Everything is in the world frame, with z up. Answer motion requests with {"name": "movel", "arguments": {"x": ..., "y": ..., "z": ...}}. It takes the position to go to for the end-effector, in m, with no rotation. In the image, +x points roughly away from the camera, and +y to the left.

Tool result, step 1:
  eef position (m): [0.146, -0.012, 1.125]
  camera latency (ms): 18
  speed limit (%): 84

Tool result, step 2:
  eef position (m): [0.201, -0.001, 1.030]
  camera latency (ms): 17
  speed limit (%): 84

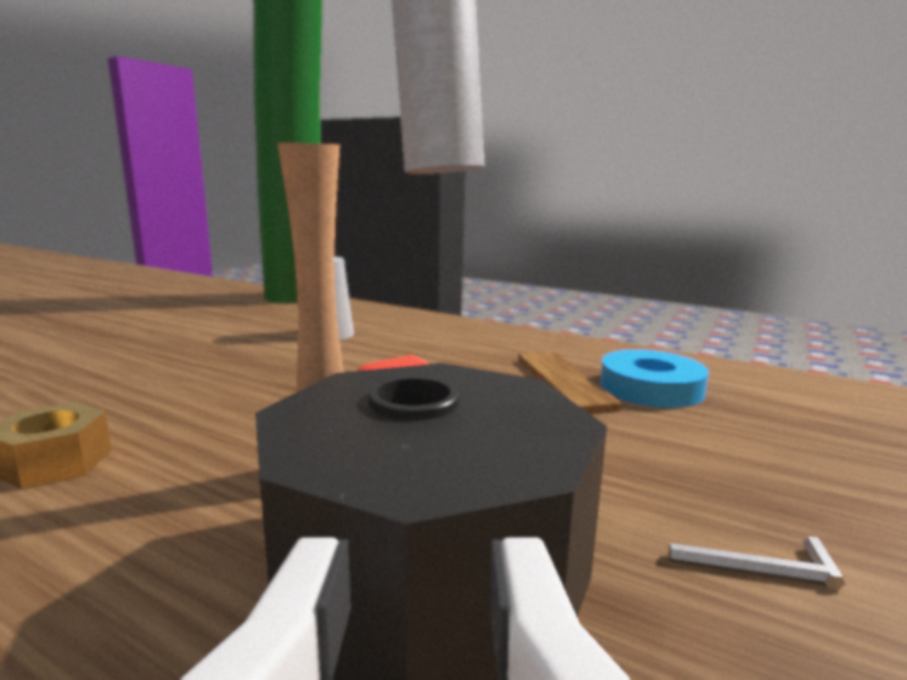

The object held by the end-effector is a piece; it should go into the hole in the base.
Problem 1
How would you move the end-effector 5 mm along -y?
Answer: {"name": "movel", "arguments": {"x": 0.201, "y": -0.006, "z": 1.030}}
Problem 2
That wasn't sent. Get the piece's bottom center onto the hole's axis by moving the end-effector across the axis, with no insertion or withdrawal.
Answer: {"name": "movel", "arguments": {"x": 0.203, "y": 0.006, "z": 1.030}}
